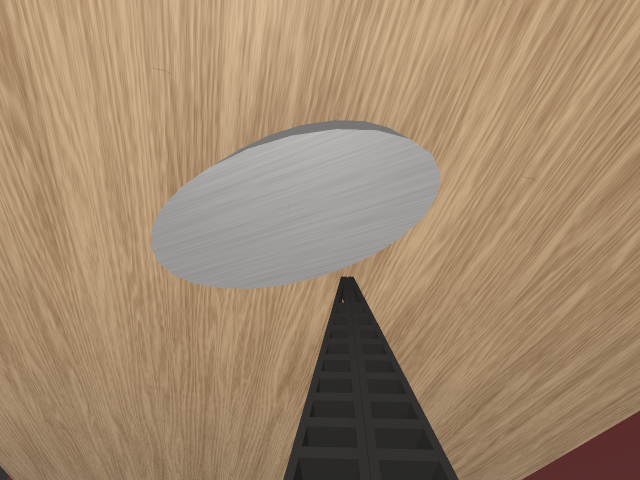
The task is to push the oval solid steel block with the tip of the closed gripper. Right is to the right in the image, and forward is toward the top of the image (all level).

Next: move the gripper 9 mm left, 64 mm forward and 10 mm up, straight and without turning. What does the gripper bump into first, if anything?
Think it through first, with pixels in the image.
Path of the gripper's tip: (347, 282) to (334, 184)
Height above the table: 14 mm to 24 mm
After 19 mm, a finger hits the oval solid steel block at (330, 272).
Answer: The oval solid steel block

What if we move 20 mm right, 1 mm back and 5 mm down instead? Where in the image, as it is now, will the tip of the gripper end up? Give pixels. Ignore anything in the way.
(379, 278)

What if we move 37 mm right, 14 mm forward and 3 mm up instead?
(415, 267)
